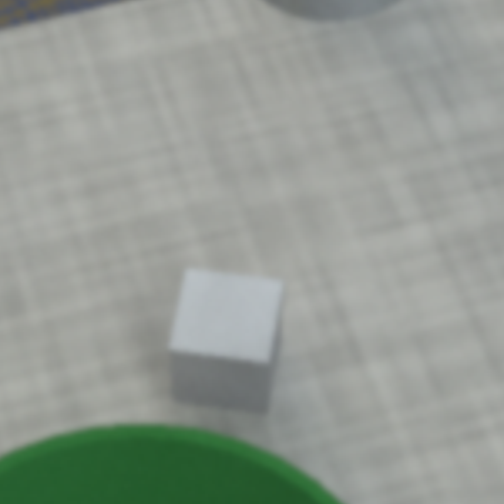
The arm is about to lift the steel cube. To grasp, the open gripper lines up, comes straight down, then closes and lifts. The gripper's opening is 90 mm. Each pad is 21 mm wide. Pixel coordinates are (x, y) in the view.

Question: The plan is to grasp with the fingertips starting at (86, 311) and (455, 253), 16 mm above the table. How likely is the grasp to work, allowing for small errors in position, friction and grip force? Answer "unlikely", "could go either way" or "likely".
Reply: could go either way
